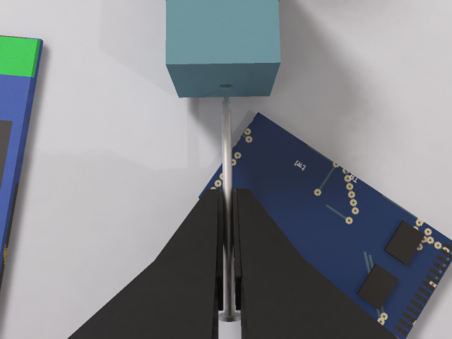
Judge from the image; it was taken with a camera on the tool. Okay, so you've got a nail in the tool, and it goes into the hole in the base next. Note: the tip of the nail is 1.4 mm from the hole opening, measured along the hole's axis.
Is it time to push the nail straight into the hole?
Yes. It's lined up and straight, so slide it straight in.
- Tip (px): (226, 92)
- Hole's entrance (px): (225, 87)
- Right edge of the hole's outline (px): (232, 87)
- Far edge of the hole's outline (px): (226, 89)
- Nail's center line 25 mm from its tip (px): (227, 185)
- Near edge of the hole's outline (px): (225, 85)
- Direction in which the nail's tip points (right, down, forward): [-0.02, -0.99, 0.14]
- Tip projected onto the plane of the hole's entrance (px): (225, 87)
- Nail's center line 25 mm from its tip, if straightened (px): (227, 185)
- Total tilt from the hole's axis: 0 degrees
